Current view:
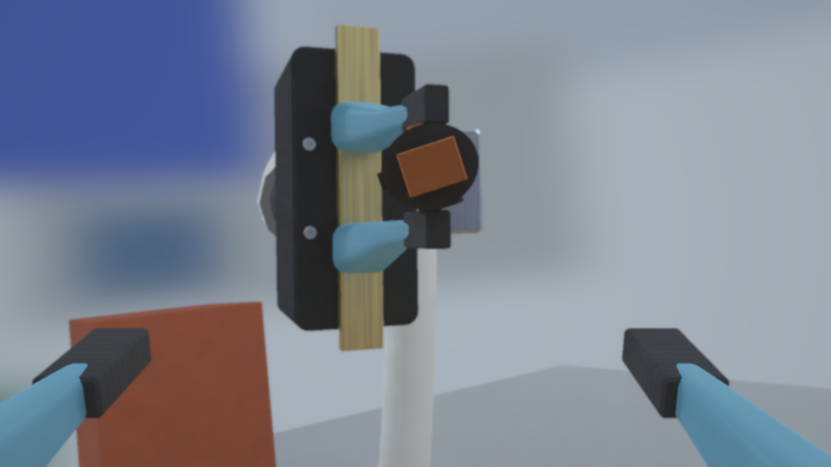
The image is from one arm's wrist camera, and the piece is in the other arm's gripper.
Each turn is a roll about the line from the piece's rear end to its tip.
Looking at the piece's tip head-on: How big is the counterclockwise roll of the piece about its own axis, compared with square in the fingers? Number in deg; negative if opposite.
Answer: 17

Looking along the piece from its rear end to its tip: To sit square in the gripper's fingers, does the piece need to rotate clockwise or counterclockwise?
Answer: counterclockwise
